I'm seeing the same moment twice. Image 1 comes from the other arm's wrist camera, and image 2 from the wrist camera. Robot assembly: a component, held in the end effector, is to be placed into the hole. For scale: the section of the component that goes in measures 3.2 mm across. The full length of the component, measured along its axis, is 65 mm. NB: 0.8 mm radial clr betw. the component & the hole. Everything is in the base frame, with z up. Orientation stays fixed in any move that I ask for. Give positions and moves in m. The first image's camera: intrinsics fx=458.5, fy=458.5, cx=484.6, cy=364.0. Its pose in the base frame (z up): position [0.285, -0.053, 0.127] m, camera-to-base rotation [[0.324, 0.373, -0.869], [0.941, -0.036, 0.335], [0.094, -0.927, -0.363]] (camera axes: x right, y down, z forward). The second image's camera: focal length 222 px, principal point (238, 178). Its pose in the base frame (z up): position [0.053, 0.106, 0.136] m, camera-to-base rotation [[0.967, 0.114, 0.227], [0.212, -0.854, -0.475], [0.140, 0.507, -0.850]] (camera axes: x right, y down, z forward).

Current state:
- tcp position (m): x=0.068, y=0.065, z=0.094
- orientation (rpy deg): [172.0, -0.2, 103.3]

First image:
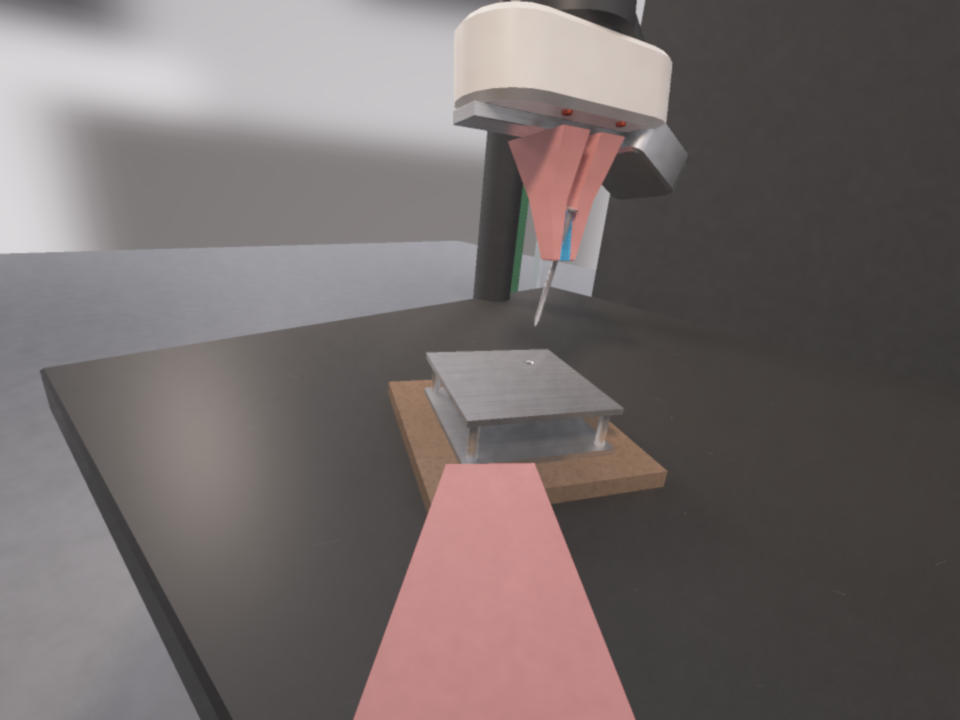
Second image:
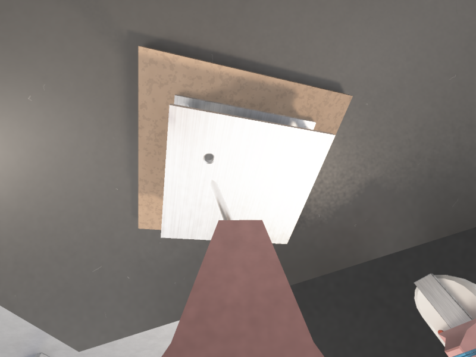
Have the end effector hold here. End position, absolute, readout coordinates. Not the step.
x=0.068, y=0.065, z=0.094
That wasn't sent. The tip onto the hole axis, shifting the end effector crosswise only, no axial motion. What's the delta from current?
x=0.000, y=-0.001, z=0.000
